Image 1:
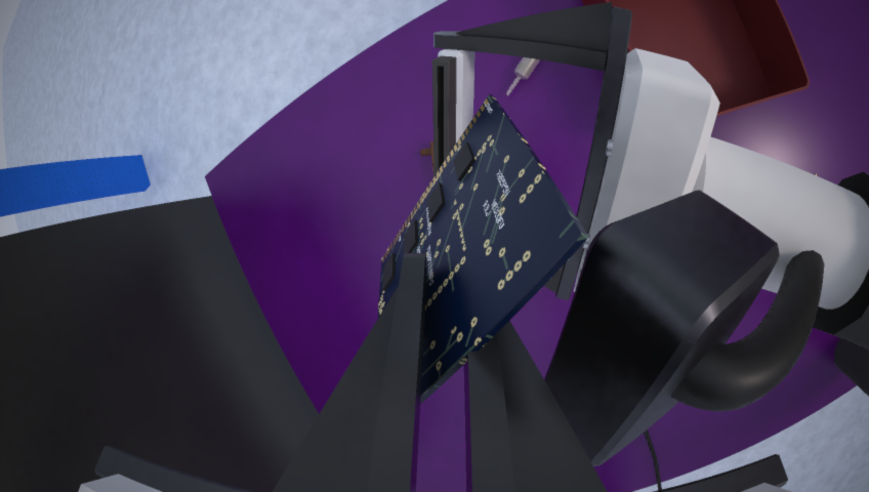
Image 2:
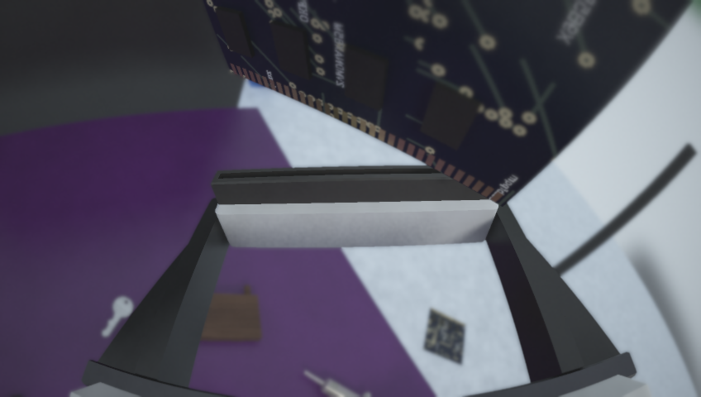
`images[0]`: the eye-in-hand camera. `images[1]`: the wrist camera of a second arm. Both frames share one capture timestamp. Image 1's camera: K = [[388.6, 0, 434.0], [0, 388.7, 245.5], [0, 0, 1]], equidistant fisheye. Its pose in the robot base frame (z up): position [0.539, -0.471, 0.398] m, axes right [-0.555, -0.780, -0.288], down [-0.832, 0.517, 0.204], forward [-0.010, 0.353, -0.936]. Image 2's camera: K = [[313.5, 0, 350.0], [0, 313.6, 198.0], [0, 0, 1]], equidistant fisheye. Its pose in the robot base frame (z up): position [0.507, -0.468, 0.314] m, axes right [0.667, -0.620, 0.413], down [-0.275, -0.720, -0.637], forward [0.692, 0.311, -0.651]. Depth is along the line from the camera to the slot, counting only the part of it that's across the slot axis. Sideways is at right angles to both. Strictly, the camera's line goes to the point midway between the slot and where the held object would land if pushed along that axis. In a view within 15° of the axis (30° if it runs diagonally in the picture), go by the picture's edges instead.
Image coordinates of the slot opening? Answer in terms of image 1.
[441, 163]

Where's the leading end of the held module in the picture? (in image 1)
[431, 185]

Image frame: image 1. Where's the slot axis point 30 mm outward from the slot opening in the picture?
[402, 210]

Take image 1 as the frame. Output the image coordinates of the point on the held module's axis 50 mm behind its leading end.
[444, 303]

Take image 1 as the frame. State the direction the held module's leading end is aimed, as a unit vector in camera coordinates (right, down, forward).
[-0.06, -0.61, 0.79]

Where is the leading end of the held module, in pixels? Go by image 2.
[352, 123]

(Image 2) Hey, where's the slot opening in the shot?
[356, 171]

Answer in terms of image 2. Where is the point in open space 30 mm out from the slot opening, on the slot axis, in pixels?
[353, 40]

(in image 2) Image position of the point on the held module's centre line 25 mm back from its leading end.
[353, 18]

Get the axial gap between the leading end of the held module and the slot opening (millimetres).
13.5 mm

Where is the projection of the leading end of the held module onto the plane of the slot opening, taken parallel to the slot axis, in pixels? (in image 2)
[353, 177]

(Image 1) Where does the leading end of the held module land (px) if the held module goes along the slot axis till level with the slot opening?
[446, 166]

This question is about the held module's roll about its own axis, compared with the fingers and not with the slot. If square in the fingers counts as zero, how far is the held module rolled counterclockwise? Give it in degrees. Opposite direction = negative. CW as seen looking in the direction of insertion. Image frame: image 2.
-31

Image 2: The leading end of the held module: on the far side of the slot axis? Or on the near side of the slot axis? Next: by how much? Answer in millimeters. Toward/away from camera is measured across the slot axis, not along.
near side, 2.0 mm

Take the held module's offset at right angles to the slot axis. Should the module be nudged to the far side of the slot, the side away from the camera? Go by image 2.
Yes

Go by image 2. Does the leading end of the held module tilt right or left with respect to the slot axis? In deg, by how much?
left, 1 degree

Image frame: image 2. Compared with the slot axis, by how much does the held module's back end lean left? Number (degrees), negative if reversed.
-1

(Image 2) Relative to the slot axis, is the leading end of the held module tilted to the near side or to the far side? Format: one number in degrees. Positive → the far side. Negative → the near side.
+25

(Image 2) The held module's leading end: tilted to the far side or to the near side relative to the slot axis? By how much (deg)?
far side, 25 degrees

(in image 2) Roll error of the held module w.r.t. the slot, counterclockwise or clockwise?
clockwise

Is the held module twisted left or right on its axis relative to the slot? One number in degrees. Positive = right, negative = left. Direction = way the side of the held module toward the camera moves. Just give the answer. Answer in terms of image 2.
-31
